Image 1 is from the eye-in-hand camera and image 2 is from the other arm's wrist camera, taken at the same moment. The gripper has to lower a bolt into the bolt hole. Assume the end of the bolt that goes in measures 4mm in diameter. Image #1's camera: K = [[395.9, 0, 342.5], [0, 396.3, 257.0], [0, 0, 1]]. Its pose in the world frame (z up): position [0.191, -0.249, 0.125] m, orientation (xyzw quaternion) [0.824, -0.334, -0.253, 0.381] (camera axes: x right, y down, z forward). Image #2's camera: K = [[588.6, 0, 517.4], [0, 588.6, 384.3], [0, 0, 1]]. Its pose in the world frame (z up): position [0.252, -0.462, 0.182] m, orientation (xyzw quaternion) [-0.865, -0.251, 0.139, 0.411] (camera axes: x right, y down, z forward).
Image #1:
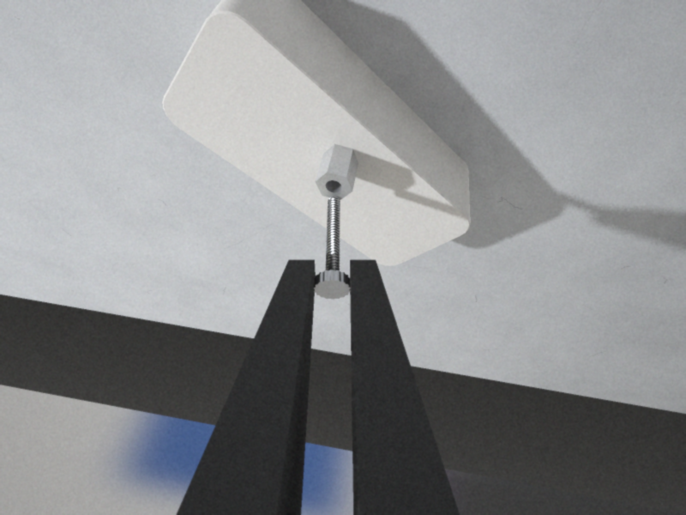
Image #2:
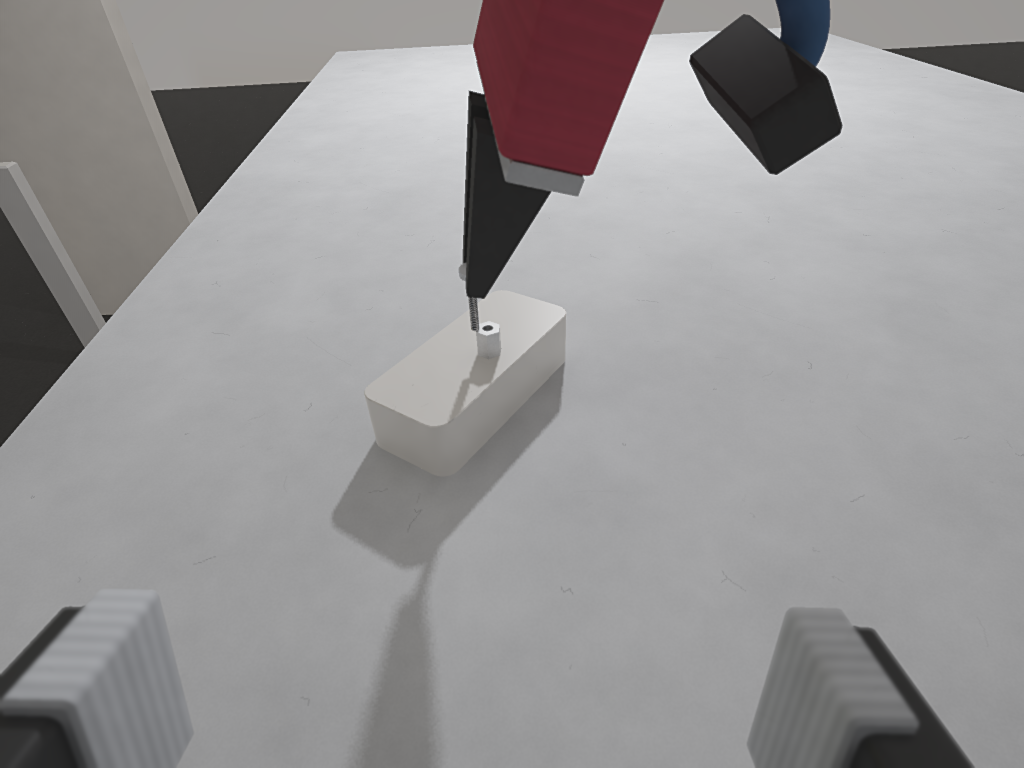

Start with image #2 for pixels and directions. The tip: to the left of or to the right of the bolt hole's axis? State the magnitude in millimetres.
Left, 5.5 mm
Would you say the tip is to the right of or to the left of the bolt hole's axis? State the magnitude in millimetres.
Left, 5.5 mm
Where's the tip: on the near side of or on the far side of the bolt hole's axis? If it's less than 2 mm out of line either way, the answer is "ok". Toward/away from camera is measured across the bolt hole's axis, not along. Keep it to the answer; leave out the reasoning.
ok
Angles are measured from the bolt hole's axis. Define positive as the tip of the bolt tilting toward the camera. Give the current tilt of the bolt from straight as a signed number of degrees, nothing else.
-9
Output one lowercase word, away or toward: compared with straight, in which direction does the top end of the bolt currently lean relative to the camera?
toward
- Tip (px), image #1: (333, 200)
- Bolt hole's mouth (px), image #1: (333, 186)
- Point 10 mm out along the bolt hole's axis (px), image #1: (327, 211)
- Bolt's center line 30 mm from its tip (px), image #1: (332, 283)
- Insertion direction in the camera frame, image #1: [0.16, -0.80, 0.58]
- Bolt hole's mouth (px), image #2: (487, 328)
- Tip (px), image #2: (475, 328)
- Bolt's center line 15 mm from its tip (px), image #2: (473, 301)
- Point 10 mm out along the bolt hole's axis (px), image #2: (486, 308)
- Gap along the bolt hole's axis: 0.4 mm
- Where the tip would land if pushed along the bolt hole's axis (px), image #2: (475, 329)
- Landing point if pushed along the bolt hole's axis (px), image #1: (334, 199)
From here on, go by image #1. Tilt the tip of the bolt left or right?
Right
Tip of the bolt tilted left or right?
Left
